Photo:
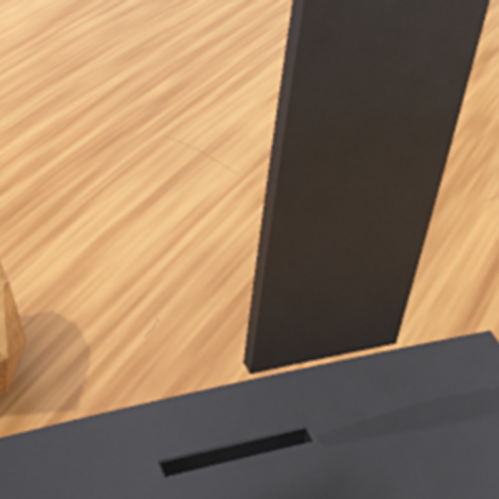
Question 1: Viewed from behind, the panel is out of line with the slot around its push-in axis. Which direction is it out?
Counterclockwise
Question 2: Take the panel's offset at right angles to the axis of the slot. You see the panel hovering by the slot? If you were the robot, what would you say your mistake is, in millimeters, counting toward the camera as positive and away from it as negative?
-5.3 mm
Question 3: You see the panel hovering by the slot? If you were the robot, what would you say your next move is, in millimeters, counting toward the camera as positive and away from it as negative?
+5.3 mm
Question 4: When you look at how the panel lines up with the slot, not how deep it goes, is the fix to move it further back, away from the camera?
No
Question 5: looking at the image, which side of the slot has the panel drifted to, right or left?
right
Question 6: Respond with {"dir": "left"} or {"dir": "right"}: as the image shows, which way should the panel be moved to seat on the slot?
{"dir": "left"}
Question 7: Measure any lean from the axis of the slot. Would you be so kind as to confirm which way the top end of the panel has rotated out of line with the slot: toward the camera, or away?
Away
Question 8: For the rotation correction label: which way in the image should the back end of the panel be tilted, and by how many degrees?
Left, 4°
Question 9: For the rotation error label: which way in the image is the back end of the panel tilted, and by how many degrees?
Right, 4°
